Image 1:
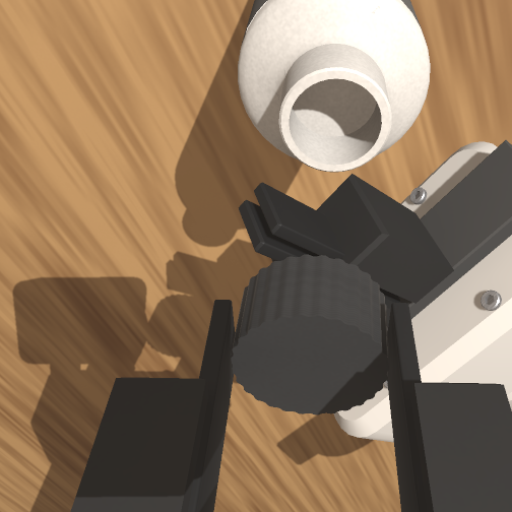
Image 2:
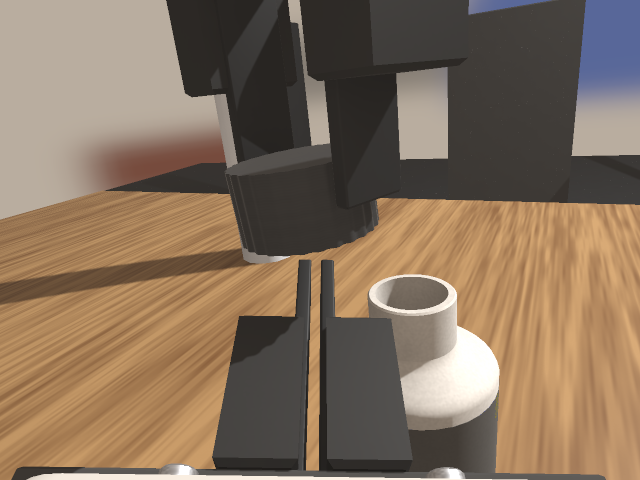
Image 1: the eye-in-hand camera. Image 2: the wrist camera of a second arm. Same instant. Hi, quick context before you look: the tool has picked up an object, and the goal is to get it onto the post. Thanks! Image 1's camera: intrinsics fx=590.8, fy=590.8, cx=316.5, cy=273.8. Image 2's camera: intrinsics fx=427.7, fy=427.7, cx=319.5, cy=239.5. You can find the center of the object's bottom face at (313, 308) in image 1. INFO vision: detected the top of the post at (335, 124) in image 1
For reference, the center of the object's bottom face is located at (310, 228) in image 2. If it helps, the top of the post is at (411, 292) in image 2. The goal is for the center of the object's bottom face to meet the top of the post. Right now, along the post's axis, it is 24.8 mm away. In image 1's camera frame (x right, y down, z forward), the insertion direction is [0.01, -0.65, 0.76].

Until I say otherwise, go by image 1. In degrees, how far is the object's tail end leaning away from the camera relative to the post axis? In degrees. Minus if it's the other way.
3
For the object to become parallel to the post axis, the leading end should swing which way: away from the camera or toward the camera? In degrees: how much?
3 degrees away
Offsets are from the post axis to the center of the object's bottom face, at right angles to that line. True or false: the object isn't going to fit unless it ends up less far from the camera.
True
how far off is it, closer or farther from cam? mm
farther, 27.3 mm
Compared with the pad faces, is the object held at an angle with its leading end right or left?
right
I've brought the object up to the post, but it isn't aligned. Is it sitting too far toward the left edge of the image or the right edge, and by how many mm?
The left edge, 4.5 mm
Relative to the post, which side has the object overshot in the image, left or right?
Left
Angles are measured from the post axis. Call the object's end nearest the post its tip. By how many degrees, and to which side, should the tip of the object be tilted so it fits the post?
2° to the left
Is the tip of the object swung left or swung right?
It's swung right.
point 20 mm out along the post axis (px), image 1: (337, 176)
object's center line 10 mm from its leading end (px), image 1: (311, 347)
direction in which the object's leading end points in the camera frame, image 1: [0.05, -0.68, 0.73]
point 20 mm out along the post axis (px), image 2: (408, 218)
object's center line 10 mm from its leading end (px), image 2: (301, 181)
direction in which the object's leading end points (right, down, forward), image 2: [0.17, 0.93, 0.33]
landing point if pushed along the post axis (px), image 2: (322, 332)
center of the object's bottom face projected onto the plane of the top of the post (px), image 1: (314, 234)
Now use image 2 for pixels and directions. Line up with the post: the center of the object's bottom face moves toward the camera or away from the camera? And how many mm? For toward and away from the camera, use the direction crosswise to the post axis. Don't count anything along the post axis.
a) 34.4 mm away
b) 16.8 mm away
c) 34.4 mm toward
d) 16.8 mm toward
b
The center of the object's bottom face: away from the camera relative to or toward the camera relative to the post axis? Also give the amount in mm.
16.8 mm toward
